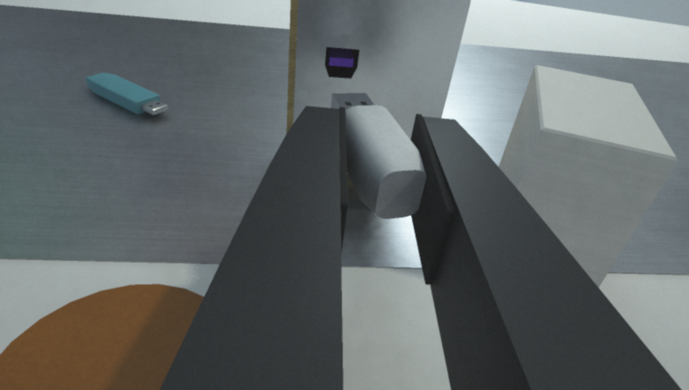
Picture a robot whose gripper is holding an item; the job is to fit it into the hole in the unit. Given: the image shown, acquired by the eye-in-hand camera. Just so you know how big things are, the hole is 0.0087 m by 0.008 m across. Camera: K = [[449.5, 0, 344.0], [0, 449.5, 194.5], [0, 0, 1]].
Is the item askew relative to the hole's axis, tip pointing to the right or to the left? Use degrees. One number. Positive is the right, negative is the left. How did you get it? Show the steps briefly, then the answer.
Tip at [347, 107]
30 mm back along its center line: [392, 180]
If it were straight, that would be at [360, 180]
The difference has a component of 31.5 px to the right
At about 5.61 px/mm, that's 31.5 / 5.61 = 5.6 mm
Its tail end leans asin(5.6 / 30) = 11° that way, so its tip points to the left
Final answer: -11

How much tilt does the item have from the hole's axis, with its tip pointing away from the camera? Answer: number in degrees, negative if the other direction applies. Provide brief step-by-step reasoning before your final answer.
Tip at [347, 107]
30 mm back along its center line: [392, 180]
If it were straight, that would be at [360, 180]
The difference has a component of 7.8 px further from the camera
At about 4.57 px/mm, that's 7.8 / 4.57 = 1.7 mm
Its tail end leans asin(1.7 / 30) = 3° that way, so its tip points nearer to the camera
Final answer: -3

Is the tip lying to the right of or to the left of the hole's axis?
Left

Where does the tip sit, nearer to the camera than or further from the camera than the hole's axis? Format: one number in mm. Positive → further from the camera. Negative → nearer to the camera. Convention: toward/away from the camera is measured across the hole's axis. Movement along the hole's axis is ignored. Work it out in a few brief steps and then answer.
Tip at [347, 107], hole at [341, 63]
Gap along the axis ≈ 20.8 mm
Pushed straight in, it lands at [341, 73]
Its miss has a component of 10.3 px further from the camera
Scale that way ≈ 3.64 px/mm
Offset = 10.3 / 3.64 = 2.8 mm
Final answer: 2.8
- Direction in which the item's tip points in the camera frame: [-0.27, -0.59, 0.76]
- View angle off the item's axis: 31°
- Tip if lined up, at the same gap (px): [347, 95]
